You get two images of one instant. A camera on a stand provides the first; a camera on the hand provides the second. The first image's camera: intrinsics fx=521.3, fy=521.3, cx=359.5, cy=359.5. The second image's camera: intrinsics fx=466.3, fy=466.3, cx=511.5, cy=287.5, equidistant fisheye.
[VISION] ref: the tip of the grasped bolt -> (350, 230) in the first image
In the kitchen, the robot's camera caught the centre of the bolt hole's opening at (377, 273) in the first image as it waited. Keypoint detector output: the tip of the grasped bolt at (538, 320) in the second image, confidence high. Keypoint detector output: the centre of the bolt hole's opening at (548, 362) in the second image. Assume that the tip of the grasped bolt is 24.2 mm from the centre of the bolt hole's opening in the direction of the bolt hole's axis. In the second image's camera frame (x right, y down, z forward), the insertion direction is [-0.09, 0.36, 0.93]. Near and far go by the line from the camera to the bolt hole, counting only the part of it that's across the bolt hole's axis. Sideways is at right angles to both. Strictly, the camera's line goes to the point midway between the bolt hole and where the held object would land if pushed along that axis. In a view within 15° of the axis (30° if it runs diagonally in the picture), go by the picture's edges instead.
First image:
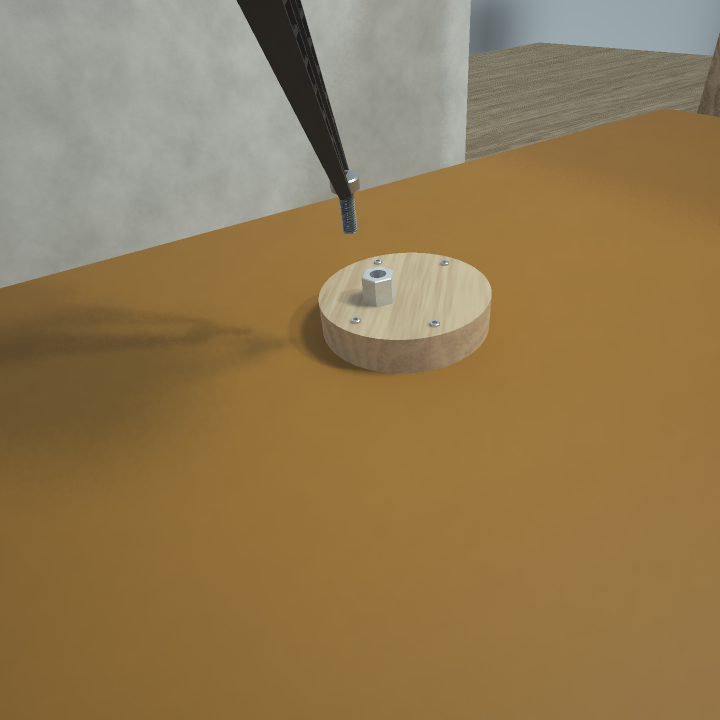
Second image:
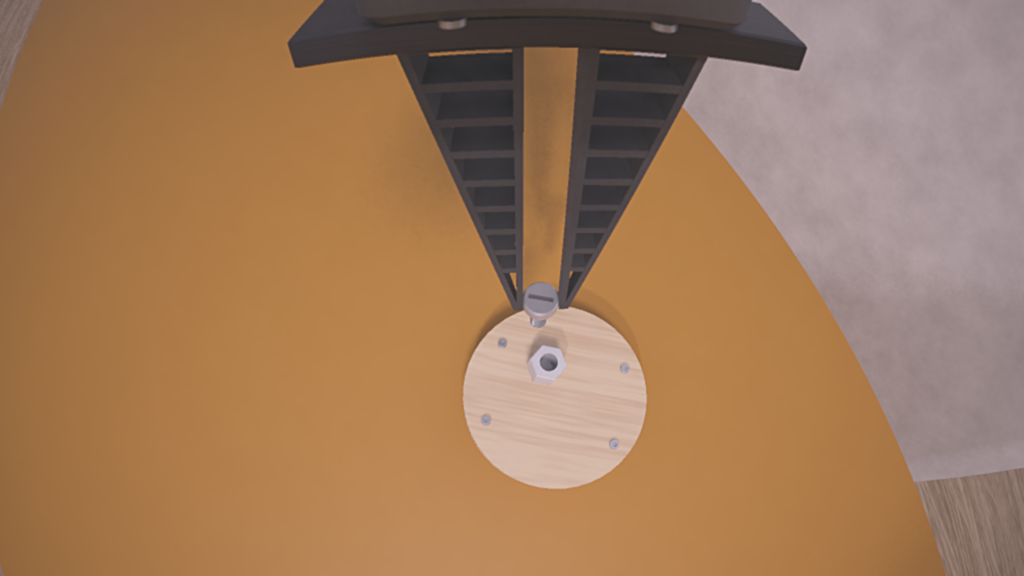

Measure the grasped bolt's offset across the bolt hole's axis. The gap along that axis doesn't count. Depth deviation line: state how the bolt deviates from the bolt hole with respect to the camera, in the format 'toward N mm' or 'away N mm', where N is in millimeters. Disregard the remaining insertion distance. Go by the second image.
away 4.4 mm
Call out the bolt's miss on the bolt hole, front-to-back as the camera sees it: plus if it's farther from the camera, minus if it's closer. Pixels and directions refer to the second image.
+4.4 mm
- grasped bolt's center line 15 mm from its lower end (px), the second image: (539, 306)
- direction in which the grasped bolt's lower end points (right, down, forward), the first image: [0.09, 0.73, 0.68]
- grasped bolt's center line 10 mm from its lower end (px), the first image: (347, 208)
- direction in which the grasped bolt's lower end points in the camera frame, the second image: [0.01, 0.37, 0.93]
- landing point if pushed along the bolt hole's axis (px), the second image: (529, 338)
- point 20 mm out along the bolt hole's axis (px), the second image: (557, 350)
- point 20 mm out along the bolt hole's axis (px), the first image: (374, 231)
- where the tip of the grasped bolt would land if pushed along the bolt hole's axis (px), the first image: (355, 283)
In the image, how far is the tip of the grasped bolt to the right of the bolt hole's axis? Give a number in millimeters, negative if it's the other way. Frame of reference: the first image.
-10.0
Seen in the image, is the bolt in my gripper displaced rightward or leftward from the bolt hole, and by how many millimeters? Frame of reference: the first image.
Leftward, 10.0 mm
